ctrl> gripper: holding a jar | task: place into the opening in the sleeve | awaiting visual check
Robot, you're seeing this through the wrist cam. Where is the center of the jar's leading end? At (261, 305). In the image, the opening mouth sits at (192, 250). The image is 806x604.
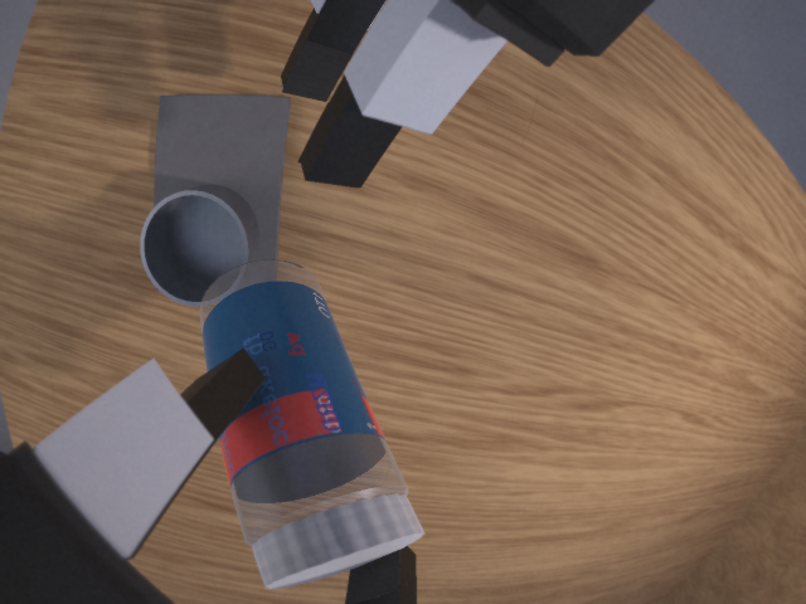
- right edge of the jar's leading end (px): (315, 290)
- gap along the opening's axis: 33.5 mm
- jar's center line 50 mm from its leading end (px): (291, 413)
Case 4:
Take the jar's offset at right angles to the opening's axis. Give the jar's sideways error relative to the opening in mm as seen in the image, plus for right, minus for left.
+37.5 mm
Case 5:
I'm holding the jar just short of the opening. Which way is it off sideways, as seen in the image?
Right.
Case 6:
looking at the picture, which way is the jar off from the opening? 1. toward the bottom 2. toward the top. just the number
1
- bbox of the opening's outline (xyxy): [144, 195, 243, 301]
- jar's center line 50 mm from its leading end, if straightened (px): (238, 367)
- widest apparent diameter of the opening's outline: 107 px
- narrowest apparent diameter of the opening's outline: 98 px
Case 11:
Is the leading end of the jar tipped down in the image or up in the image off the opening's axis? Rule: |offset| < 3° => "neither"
up
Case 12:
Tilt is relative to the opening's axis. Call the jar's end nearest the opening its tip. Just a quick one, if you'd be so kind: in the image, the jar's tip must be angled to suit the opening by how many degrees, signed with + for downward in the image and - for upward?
+27°
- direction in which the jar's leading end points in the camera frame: [-0.41, -0.71, 0.57]
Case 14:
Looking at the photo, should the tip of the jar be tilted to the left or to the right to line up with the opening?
To the right.
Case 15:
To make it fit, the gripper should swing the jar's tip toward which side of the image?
Right
